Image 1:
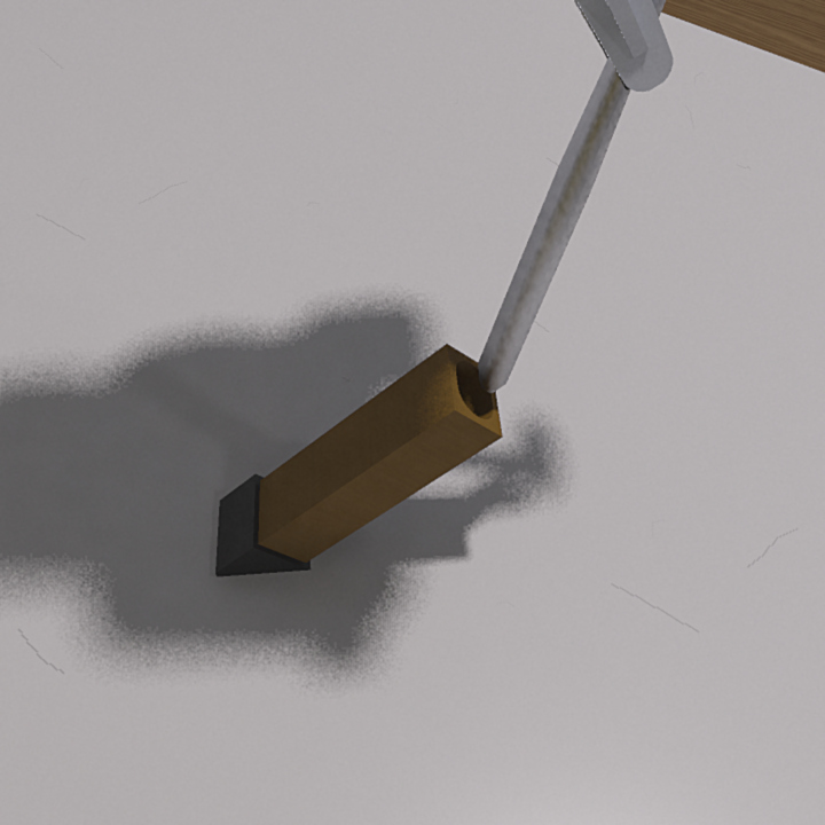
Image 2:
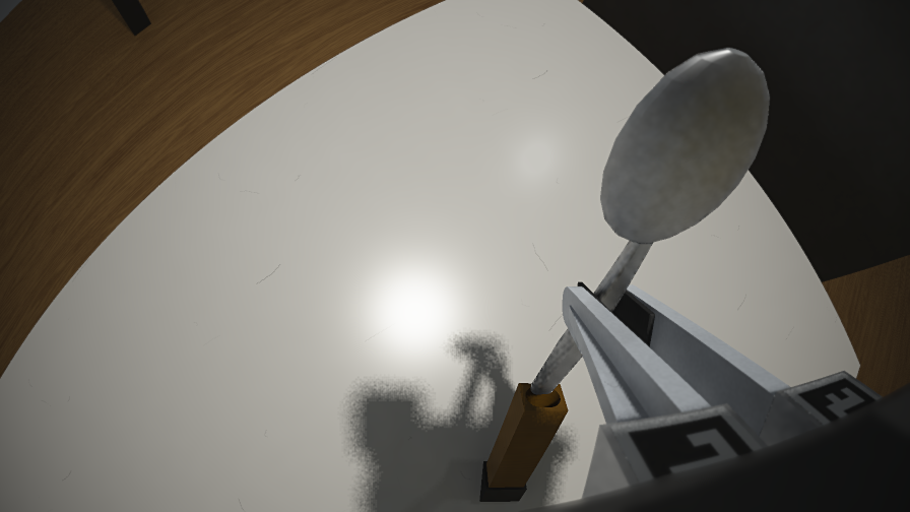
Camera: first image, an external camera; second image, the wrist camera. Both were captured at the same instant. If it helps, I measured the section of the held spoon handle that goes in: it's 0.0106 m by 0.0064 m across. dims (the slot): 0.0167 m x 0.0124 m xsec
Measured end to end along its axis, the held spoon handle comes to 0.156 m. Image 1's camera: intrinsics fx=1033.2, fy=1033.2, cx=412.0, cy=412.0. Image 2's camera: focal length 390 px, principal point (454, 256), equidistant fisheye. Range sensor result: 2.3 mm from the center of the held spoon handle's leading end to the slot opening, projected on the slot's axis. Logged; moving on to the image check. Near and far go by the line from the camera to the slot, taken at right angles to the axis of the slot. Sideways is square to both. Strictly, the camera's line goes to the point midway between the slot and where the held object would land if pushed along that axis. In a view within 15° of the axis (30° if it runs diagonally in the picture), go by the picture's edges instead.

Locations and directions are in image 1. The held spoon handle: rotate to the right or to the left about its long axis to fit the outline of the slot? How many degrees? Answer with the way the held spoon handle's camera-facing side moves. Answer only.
0°

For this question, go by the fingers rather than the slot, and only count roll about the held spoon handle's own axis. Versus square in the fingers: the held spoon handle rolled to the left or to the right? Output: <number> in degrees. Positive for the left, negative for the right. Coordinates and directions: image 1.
0

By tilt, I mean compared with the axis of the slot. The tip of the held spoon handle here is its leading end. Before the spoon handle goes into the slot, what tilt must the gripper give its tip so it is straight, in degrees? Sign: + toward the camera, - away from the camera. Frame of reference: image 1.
+13°

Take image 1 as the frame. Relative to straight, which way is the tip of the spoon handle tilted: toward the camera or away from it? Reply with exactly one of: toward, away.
away

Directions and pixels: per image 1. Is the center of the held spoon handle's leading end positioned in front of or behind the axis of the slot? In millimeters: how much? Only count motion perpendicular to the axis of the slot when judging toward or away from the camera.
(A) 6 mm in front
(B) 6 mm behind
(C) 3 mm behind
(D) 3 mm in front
C

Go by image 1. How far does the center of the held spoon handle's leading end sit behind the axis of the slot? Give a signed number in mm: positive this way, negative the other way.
3

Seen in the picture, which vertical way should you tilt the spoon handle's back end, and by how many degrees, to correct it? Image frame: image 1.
Down, 26°

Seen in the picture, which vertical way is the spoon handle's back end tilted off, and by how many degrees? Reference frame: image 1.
Up, 26°

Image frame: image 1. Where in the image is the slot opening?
(474, 389)

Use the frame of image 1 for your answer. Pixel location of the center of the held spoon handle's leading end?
(487, 383)

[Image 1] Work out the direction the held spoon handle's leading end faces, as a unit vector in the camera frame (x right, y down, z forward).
[-0.27, 0.73, 0.63]

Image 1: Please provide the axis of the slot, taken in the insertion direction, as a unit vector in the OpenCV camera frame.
[-0.69, 0.48, 0.54]

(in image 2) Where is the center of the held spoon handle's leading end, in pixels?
(540, 389)

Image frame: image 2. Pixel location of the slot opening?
(543, 396)

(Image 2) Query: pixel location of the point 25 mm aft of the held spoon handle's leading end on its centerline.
(552, 374)

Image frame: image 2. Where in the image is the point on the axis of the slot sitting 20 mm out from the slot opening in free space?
(556, 366)

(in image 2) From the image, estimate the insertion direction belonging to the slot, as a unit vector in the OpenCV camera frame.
[-0.14, 0.86, 0.48]

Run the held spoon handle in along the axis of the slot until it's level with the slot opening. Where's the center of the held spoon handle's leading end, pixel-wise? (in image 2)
(538, 392)

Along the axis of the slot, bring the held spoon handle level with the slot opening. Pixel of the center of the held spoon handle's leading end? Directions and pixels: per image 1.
(480, 388)
